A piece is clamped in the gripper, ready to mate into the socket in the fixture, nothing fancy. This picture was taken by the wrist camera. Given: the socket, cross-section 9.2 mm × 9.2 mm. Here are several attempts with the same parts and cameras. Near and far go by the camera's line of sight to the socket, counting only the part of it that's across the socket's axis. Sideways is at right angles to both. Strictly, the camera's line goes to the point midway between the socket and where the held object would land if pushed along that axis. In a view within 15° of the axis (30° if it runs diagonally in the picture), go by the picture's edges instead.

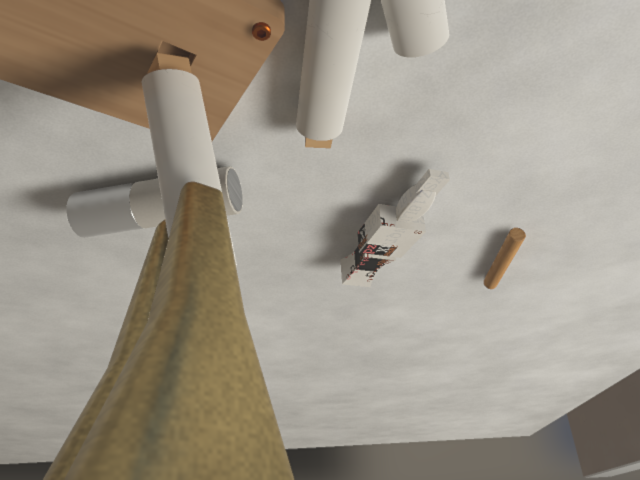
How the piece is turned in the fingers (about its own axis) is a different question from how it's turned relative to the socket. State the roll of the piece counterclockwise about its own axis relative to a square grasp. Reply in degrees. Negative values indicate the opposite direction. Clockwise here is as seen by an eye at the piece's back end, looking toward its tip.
0.9
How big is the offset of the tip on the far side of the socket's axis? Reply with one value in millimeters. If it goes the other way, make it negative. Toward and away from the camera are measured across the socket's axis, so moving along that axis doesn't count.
0
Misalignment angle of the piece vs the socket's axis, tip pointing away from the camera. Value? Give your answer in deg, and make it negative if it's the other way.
-9.6
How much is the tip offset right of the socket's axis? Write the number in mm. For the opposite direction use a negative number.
-1
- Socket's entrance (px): (173, 60)

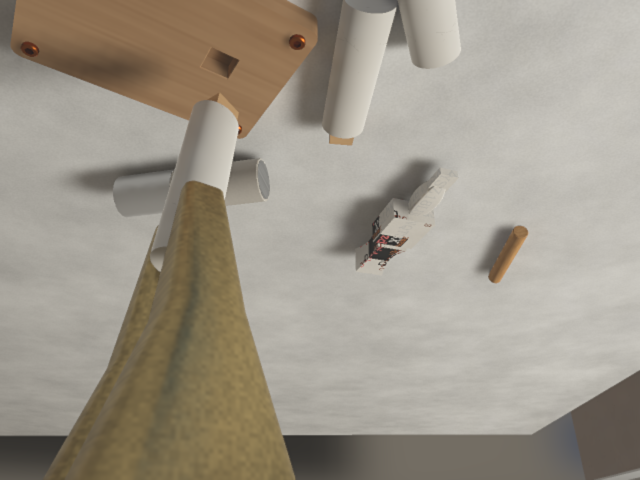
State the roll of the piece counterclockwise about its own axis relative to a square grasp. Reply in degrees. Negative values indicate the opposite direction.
-24.6
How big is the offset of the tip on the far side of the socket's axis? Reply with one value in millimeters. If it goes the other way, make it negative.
0
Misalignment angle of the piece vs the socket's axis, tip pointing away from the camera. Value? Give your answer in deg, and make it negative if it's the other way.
8.7
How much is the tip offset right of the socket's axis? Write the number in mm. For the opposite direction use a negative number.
2
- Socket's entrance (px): (219, 63)

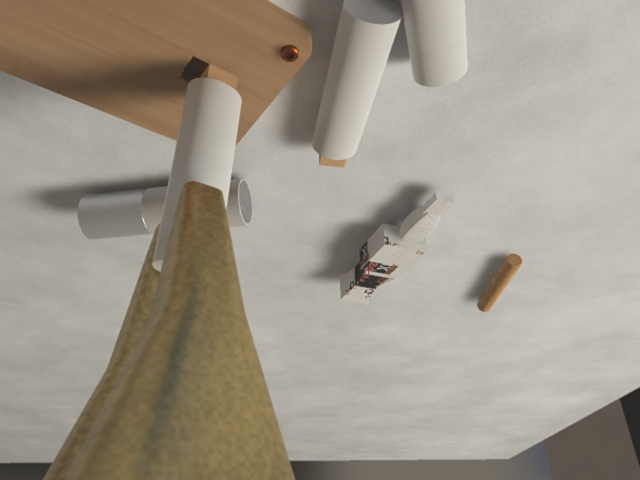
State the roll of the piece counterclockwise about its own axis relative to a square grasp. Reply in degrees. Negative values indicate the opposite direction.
-3.3
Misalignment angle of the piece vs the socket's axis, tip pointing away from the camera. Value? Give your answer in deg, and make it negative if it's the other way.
-6.7
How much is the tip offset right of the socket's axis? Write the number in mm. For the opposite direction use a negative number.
5
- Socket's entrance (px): (201, 74)

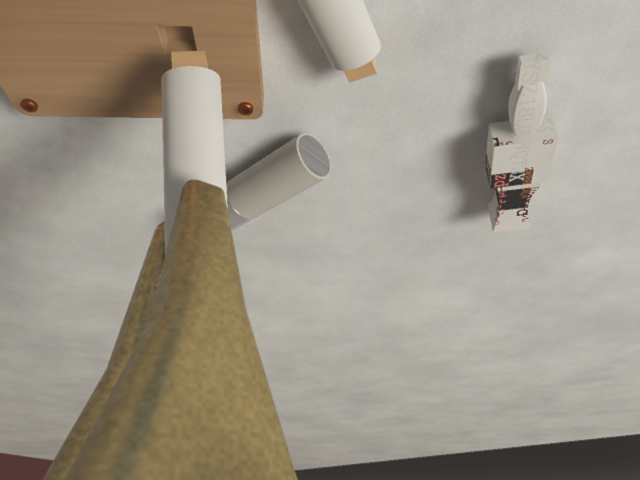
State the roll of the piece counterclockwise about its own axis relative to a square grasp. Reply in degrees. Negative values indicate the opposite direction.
28.0
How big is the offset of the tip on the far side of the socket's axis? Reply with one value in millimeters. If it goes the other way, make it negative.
-2
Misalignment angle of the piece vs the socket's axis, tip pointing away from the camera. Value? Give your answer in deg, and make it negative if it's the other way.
-12.5
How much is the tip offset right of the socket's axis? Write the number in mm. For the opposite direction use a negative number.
4
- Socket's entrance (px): (177, 40)

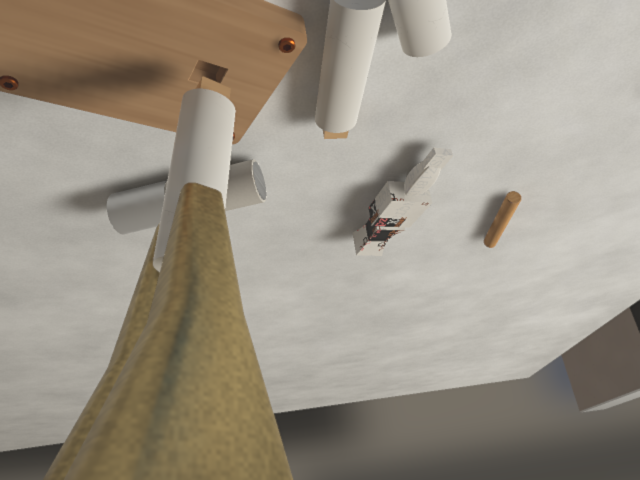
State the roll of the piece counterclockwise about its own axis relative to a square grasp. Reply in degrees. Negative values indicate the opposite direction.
0.0
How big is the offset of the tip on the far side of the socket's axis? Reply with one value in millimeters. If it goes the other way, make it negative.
-4
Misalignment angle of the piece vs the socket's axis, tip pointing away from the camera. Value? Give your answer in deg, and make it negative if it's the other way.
4.0
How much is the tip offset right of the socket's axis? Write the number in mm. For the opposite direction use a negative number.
1
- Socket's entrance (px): (208, 74)

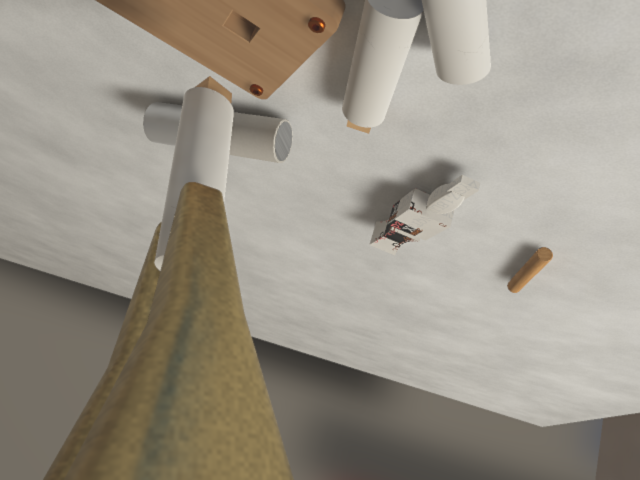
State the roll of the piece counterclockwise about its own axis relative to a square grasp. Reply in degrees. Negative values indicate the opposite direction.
-19.1
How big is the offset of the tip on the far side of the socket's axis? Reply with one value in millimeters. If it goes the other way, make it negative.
0
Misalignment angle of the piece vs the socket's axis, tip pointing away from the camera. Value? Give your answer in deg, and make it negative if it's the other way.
17.6
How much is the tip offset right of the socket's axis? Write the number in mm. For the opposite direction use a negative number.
0
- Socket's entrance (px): (240, 27)

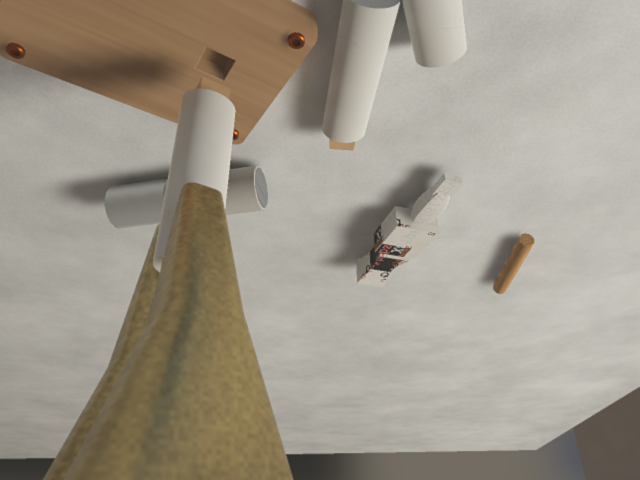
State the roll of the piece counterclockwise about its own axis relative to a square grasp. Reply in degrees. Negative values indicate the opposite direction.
0.0
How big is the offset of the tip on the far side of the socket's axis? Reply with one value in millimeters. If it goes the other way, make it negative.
0
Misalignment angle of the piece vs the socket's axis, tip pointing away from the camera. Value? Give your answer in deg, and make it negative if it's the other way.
0.0
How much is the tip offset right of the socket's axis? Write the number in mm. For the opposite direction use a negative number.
0
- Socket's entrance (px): (214, 64)

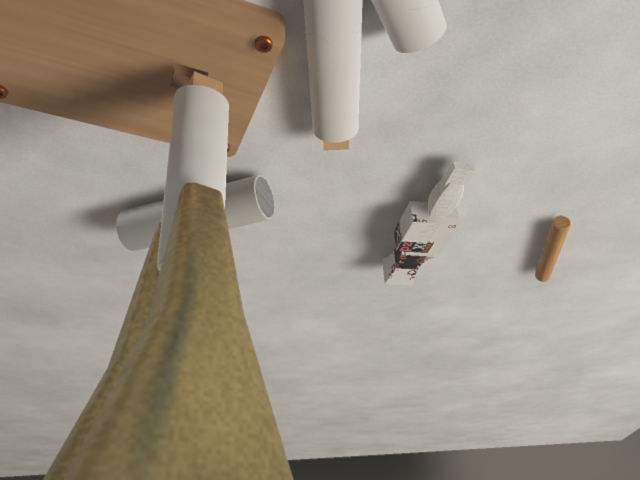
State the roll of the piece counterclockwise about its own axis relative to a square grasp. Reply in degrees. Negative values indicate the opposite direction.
0.0
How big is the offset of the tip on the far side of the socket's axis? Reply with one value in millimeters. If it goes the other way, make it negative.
-4
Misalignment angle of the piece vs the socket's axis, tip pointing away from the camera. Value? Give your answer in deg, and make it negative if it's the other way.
-1.9
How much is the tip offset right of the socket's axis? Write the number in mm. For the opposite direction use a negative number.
4
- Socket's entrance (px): (188, 79)
